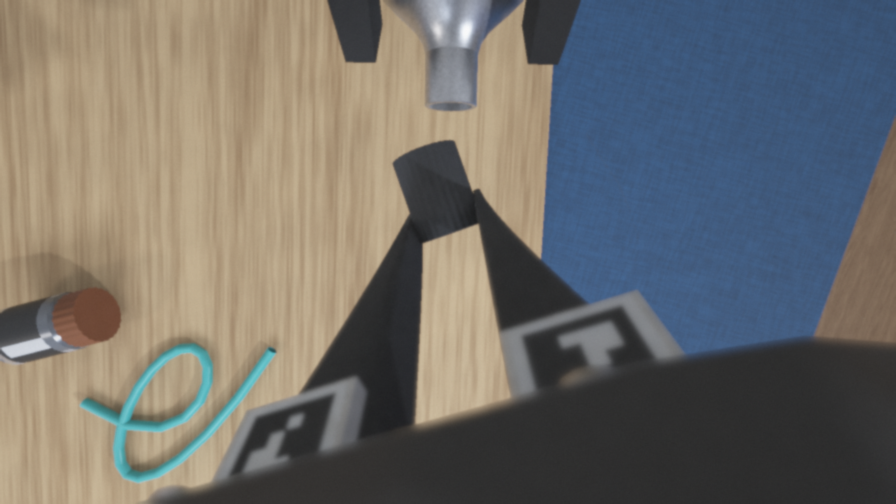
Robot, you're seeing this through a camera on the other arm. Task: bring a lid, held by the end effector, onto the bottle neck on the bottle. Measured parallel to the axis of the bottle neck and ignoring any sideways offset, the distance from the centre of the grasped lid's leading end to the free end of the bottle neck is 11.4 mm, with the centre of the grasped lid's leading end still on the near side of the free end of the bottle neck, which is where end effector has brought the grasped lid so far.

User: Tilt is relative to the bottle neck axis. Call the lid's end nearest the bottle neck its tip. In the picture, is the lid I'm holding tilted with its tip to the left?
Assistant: Yes
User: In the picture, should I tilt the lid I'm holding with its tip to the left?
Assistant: No
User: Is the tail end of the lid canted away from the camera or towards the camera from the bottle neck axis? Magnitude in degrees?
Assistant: 6.7° towards
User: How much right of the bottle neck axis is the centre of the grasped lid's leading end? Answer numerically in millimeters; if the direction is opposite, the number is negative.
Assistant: -7.0
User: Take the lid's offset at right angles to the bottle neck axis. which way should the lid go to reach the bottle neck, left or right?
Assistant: right
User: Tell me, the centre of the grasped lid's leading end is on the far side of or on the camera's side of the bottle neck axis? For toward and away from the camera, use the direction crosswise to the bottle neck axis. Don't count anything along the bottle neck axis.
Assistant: far side
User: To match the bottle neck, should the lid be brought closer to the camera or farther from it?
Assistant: Closer
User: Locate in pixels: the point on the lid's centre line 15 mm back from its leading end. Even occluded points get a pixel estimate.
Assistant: (442, 205)
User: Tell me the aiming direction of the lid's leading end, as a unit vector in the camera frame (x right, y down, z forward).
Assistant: [-0.33, -0.94, 0.00]
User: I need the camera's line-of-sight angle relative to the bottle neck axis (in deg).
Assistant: 78.9
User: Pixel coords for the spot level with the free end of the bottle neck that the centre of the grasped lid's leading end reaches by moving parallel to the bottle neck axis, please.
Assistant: (424, 109)
